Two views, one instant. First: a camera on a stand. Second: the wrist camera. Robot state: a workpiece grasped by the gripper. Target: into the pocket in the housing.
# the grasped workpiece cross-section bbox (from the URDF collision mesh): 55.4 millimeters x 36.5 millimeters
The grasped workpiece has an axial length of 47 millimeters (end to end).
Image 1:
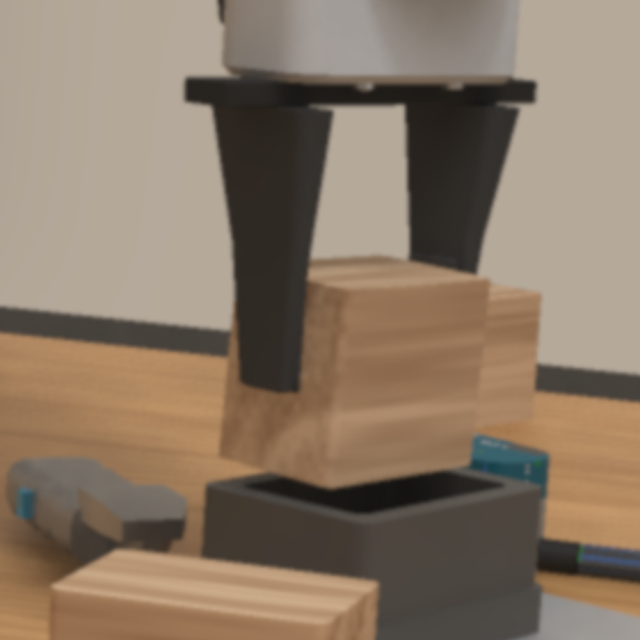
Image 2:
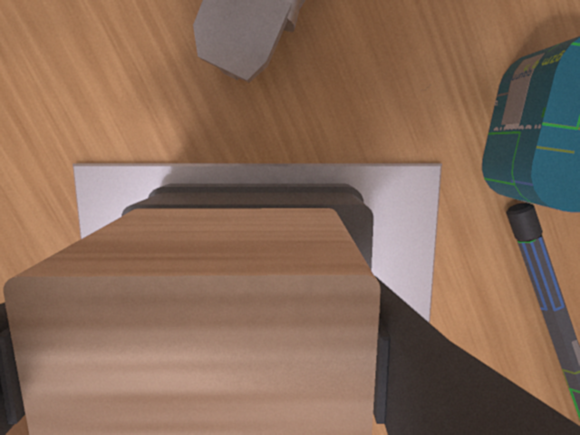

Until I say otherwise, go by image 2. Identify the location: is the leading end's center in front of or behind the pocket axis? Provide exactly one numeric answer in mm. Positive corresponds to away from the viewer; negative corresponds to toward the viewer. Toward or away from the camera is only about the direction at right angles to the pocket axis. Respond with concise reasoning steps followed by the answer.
Image 2: leading end at (235, 273), pocket at (249, 292)
Image 1: leading end at (346, 460), pocket at (376, 485)
Let g be the gap along the axis, d the offset away from image 2's camera, and s the offset to the right in image 2
s ≈ -5.4 mm
In image 2 it looks -4.0 mm out along the axis: 0.39 g + 0.92 d + 0.06 s = -4.0
In image 1 it looks 5.7 mm out along the axis: 0.98 g - 0.18 d + 0.11 s = 5.7
Solving: g = 5.3 mm, d = -6.2 mm
So: -6.2
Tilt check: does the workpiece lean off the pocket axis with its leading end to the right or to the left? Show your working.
Leading end at (235, 273)
30 mm back along its center line: (217, 329)
If it were straight, that would be at (214, 324)
The difference has a component of 4.0 px to the right
At about 5.05 px/mm, that's 4.0 / 5.05 = 0.8 mm
Its back end leans asin(0.8 / 30) = 2° that way, so its leading end points to the left
So: left
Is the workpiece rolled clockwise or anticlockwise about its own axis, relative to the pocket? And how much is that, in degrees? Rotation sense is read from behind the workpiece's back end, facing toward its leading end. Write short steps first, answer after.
Across its leading end, its midline runs from (134, 274) to (336, 273)
Matched to the pocket, that would run from (134, 274) to (336, 273)
So it's rolled about 0°
So: 0°
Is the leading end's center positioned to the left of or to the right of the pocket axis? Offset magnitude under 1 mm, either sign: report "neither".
left
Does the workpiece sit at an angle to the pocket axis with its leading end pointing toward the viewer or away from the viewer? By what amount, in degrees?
toward, 2°
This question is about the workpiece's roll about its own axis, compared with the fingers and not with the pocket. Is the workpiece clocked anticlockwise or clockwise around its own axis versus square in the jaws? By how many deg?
0°
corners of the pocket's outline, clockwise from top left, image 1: (236, 485), (390, 458), (512, 485), (361, 515)
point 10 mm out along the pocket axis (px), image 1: (379, 445)
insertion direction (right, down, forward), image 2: [0.00, -0.19, 0.98]
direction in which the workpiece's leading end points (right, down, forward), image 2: [-0.01, -0.23, 0.97]
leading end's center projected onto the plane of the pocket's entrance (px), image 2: (238, 267)
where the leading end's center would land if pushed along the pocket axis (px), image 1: (344, 481)
